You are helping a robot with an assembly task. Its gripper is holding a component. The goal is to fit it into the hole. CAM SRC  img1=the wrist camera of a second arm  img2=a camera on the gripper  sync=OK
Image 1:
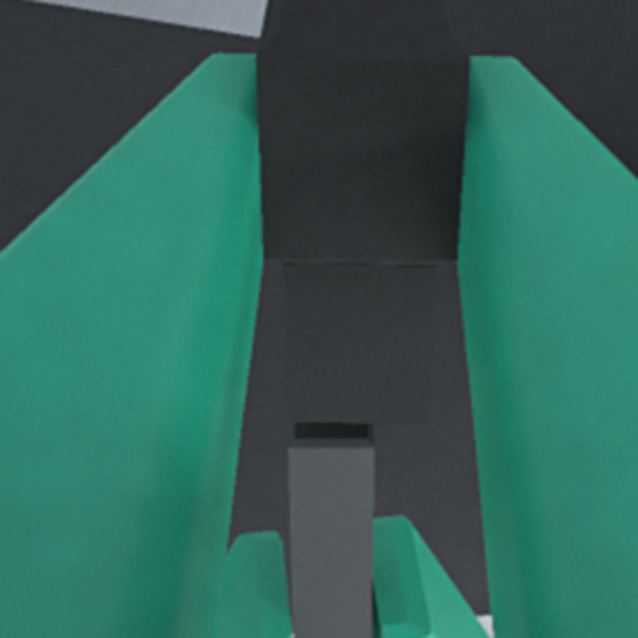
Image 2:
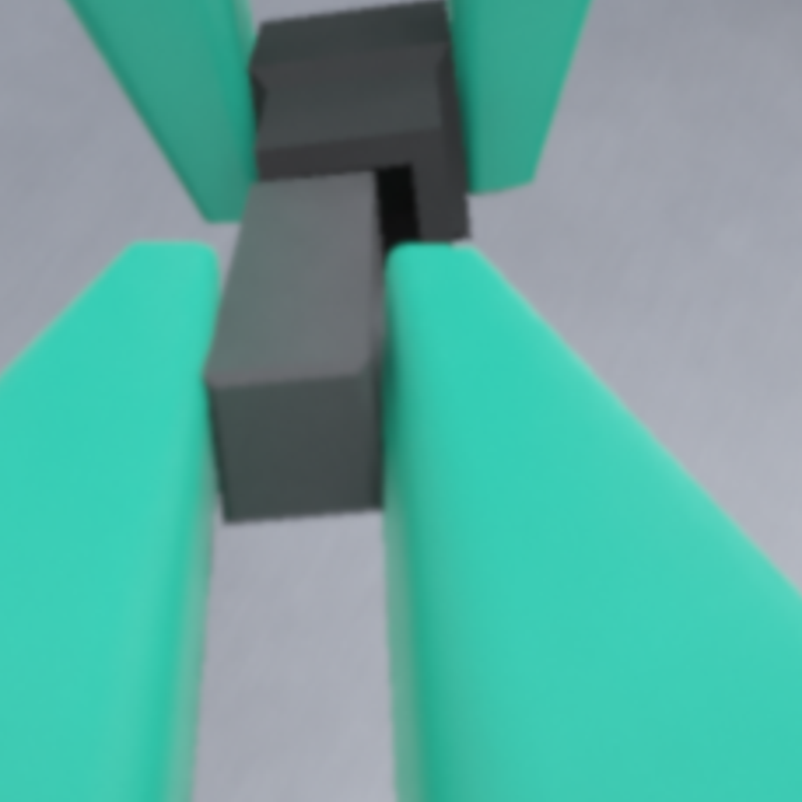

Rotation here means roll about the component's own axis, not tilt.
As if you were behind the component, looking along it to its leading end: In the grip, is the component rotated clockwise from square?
no
